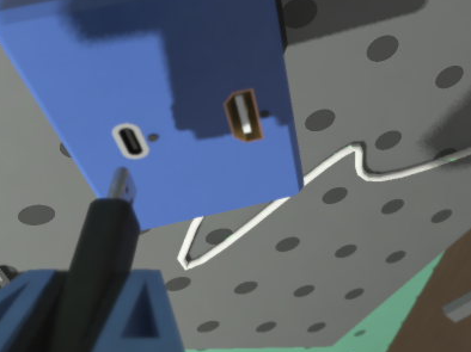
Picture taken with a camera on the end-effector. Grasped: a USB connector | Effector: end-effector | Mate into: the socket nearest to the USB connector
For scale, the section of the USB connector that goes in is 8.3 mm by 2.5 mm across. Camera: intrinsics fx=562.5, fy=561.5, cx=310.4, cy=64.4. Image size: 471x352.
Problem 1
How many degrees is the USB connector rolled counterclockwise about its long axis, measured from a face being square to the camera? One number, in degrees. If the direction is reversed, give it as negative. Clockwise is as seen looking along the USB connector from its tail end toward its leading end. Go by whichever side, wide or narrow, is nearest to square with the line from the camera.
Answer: 21
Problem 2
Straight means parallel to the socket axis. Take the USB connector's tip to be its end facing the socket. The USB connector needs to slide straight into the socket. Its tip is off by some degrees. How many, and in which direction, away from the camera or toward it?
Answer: 4 degrees, toward the camera.
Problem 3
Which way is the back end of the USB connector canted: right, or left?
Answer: It's canted left.
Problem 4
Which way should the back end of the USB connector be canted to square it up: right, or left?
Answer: It should be canted right.
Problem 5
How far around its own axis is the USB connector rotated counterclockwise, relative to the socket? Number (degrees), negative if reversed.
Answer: -5
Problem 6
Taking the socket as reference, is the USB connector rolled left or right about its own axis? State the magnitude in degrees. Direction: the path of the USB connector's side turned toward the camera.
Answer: Right, 5°
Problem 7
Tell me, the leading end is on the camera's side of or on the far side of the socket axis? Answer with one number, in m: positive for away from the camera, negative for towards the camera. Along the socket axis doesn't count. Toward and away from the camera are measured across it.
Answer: -0.004
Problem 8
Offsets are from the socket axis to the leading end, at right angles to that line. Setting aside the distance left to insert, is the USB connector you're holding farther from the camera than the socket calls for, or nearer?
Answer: Nearer
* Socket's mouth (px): (131, 141)
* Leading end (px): (126, 179)
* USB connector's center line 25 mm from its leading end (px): (86, 324)
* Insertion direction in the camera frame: [-0.20, -0.67, 0.71]
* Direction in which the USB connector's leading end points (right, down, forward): [0.00, -0.70, 0.72]
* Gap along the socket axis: 0.012 m
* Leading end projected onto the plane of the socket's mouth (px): (128, 128)
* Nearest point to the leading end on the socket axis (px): (129, 193)
